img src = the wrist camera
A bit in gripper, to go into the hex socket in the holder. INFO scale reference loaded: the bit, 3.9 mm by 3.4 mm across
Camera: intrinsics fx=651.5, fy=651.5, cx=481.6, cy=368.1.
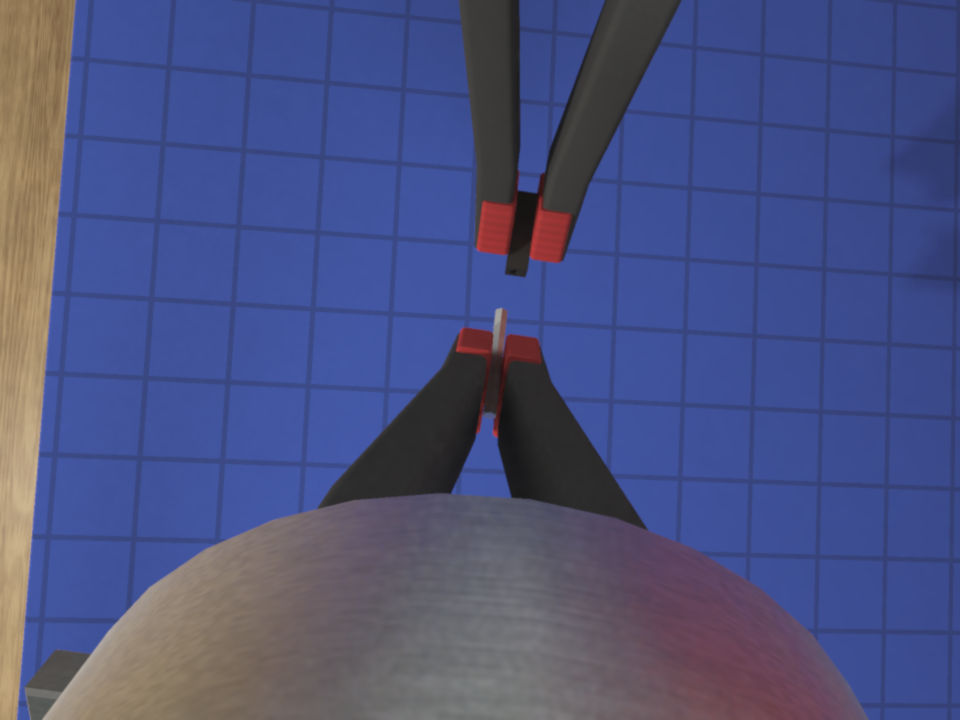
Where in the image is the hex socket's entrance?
(516, 272)
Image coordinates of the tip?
(501, 311)
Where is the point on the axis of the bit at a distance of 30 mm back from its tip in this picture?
(491, 398)
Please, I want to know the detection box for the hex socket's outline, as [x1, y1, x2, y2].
[509, 270, 522, 274]
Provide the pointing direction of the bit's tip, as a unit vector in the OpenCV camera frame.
[0.11, -0.82, 0.56]
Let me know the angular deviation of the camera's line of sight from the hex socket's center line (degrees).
71°
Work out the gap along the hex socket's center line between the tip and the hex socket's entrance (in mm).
11.7 mm
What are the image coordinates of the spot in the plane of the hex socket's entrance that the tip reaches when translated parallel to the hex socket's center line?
(506, 273)
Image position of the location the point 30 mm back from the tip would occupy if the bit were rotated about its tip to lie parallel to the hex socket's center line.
(487, 412)
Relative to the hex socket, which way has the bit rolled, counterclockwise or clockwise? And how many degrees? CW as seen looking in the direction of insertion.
Unclear from this view: probably between 13° clockwise and 22° counterclockwise. I'd look again from closer, or from another side.
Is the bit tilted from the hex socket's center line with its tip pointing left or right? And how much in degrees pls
Left, 1°
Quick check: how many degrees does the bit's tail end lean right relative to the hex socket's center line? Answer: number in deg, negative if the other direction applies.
1
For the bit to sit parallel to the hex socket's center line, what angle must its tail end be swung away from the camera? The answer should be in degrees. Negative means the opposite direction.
24
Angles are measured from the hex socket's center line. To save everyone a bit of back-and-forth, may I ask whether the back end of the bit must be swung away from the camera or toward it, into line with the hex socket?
Away
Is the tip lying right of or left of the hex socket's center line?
Left
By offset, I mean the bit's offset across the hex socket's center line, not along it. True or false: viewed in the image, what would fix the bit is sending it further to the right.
True
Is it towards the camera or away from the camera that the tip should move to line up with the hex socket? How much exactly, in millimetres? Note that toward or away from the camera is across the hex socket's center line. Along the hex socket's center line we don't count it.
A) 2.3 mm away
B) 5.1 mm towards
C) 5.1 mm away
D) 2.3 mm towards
D
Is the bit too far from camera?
Yes
